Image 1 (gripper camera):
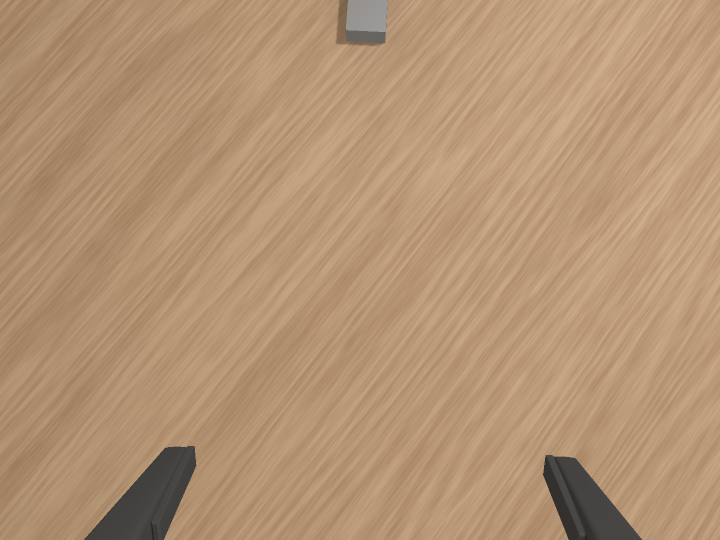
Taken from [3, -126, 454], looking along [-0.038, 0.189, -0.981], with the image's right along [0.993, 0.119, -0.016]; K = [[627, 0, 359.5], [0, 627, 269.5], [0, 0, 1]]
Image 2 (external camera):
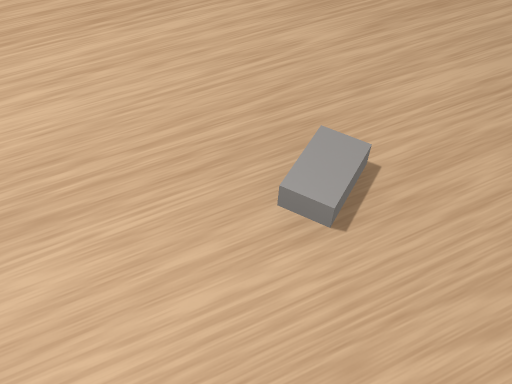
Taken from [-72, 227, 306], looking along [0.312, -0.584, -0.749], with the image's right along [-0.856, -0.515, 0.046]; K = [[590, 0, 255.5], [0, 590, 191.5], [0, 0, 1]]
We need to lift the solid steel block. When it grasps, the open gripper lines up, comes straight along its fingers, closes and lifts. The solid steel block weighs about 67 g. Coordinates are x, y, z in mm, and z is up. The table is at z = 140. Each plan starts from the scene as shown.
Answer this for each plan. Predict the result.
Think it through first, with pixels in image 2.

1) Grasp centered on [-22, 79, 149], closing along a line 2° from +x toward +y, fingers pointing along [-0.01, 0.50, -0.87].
Open fingertips: [243, 131] and [416, 203]
Their height above the table: 9 mm
Way in: clear.
The fingers overlap it by 4 mm from their tips.
Width at the pads: 20 mm
Once gripped, the pads press on it head-on.
Weight: about 67 g
Center of mass: [325, 174]
The pads can hold that.
Answer: It's held firmly, and lifts cleanly.

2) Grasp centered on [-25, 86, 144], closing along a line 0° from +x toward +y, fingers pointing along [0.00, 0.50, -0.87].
Open fingertips: [241, 153] and [413, 231]
Their height above the table: 4 mm
Way in: clear.
The fingers overlap it by 10 mm from their tips.
Width at the pads: 21 mm
Once gripped, the pads press on it head-on.
Weight: about 67 g
Center of mass: [325, 174]
The pads can hold that.
Answer: It's held firmly, and lifts cleanly.

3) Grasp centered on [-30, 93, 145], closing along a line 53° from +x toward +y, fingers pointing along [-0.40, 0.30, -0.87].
Open fingertips: [234, 230] and [410, 180]
Their height above the table: 5 mm
Way in: clear.
The fingers overlap it by 8 mm from their tips.
They meet a corner or a slope.
That's too steep for friction to hold.
Answer: It slips out as the fingers close.

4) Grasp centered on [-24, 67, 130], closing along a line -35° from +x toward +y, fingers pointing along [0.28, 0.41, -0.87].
Open fingertips: [297, 127] and [384, 247]
Their height above the table: -10 mm
Way in: a finger hits the table at [408, 226].
Answer: A finger hits the table on the way in.

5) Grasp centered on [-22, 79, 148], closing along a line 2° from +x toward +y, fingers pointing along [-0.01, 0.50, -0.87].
Open fingertips: [245, 132] and [417, 205]
Their height above the table: 8 mm
Way in: clear.
The fingers overlap it by 5 mm from their tips.
Width at the pads: 21 mm
Once gripped, the pads press on it head-on.
Weight: about 67 g
Center of mass: [325, 174]
The pads can hold that.
Answer: It's held firmly, and lifts cleanly.

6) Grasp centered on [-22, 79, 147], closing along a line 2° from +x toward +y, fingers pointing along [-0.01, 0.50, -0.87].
Open fingertips: [242, 134] and [414, 207]
Their height above the table: 7 mm
Way in: clear.
The fingers overlap it by 6 mm from their tips.
Width at the pads: 20 mm
Once gripped, the pads press on it head-on.
Weight: about 67 g
Center of mass: [325, 174]
The pads can hold that.
Answer: It's held firmly, and lifts cleanly.
